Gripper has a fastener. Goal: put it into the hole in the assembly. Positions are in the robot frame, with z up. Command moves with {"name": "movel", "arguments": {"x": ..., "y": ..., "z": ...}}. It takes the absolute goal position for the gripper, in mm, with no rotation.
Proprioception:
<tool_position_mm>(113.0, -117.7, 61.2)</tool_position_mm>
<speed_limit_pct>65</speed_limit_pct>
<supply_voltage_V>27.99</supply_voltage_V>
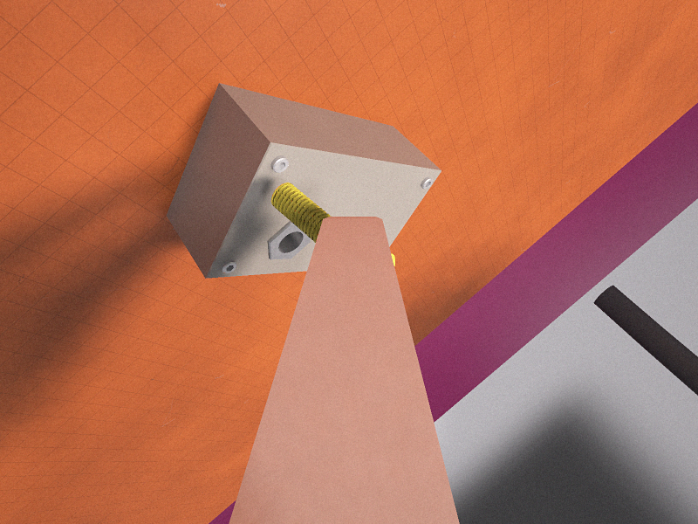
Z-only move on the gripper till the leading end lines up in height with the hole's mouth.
{"name": "movel", "arguments": {"x": 113.0, "y": -117.7, "z": 54.8}}
